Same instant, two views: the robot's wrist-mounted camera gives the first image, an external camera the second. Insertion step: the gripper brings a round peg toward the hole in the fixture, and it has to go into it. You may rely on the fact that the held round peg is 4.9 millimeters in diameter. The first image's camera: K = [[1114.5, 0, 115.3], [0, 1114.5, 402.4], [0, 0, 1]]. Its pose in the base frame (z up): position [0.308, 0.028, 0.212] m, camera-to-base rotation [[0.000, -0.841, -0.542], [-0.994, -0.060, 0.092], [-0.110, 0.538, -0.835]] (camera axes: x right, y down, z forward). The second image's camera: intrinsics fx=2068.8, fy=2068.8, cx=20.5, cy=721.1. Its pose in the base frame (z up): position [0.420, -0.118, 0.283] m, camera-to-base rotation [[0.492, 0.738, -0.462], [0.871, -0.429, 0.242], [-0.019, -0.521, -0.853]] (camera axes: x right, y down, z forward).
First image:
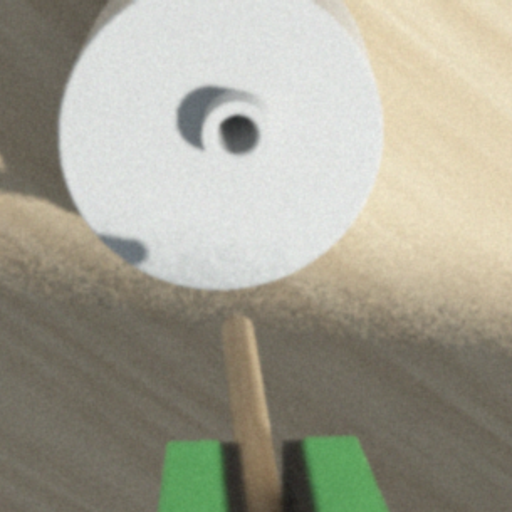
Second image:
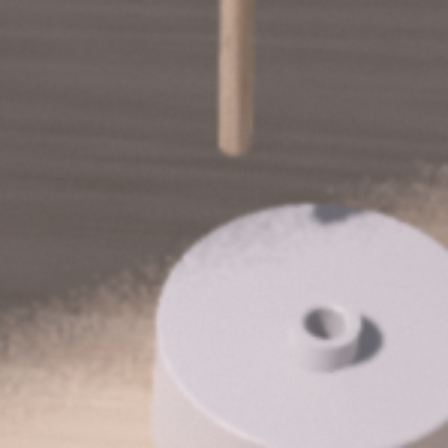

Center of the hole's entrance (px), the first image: x=236, y=135
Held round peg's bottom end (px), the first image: x=237, y=329
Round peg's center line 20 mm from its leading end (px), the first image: x=246, y=394
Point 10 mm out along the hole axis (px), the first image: x=235, y=157
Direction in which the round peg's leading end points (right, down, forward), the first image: [0.03, -0.52, 0.85]
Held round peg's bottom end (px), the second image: x=235, y=143
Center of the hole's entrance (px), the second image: x=325, y=321
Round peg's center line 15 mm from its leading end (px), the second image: x=236, y=70
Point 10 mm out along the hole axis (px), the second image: x=332, y=276
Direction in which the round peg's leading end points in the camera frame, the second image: [0.08, 0.47, 0.88]
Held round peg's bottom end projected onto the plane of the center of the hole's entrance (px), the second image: x=228, y=223
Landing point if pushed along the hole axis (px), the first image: x=239, y=280
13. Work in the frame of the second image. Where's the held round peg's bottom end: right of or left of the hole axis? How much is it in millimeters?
17.2 mm left
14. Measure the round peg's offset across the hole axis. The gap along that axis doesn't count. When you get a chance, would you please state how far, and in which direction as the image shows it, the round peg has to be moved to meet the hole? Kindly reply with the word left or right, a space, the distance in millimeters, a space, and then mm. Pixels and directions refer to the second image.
right 17.2 mm
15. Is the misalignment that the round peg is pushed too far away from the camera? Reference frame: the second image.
Yes
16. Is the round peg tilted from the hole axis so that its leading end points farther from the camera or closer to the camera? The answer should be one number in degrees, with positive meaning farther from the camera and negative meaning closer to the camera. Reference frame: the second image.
4.0
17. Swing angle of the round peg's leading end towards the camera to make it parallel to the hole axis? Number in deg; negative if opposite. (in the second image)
4.0
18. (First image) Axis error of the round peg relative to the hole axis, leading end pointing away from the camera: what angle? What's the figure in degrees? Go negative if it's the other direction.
1.3
